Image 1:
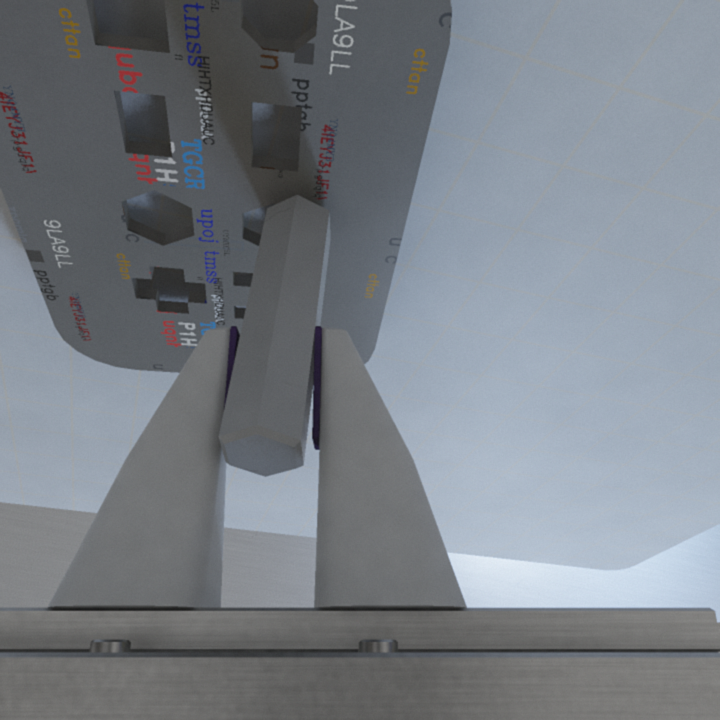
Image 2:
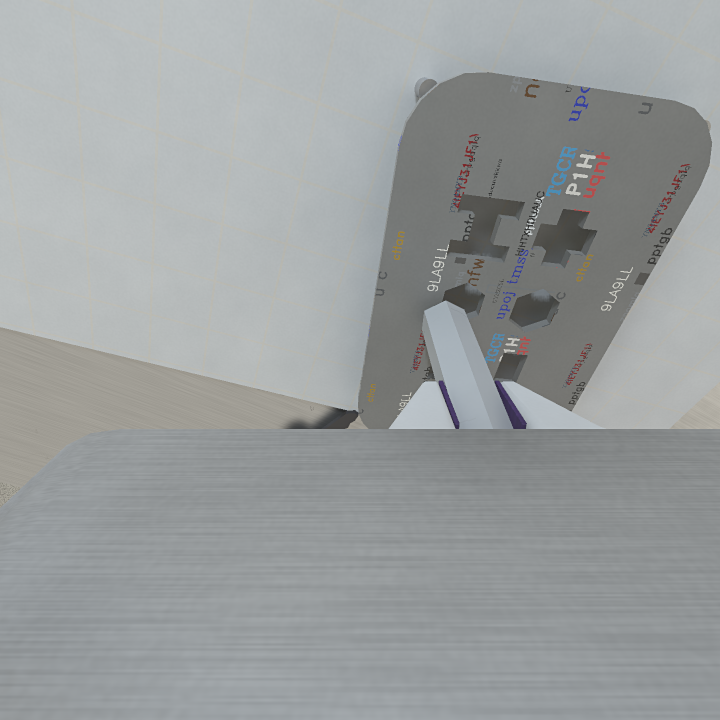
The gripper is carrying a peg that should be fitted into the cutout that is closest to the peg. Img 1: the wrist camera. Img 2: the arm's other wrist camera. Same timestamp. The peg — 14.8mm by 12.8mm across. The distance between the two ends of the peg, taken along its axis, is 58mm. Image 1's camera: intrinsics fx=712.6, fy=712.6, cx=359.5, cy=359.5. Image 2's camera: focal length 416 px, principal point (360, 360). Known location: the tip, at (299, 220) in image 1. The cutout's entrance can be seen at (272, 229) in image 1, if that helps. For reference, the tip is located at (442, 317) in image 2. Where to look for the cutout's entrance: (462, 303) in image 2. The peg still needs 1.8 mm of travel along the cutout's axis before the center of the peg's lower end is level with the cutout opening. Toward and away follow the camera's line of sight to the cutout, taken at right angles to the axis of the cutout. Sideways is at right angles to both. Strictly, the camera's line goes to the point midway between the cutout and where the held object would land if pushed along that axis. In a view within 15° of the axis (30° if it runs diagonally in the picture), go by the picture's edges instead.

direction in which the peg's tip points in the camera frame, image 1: [0.05, -0.77, 0.64]
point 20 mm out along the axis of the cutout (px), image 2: (476, 337)
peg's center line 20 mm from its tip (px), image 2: (455, 358)
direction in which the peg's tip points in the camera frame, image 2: [-0.05, -0.67, 0.74]
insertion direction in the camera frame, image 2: [0.00, -0.59, 0.81]
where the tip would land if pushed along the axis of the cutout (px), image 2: (441, 315)
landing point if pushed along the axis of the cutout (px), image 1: (300, 214)
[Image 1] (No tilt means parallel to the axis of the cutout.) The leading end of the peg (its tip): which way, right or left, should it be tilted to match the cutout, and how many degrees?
Left, 4°
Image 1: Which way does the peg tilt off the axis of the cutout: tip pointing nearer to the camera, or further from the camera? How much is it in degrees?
further, 5°
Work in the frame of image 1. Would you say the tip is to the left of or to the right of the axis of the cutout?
right
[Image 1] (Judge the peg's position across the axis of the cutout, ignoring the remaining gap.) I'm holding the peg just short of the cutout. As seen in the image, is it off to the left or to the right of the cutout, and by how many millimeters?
To the right, 6 mm
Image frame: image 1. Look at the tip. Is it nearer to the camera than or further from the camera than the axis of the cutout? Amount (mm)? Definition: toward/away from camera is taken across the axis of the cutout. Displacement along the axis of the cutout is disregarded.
nearer, 5 mm
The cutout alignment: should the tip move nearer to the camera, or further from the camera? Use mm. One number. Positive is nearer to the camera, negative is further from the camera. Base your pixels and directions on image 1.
-5
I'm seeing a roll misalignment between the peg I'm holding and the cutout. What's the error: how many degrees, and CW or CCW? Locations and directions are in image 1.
7° CCW
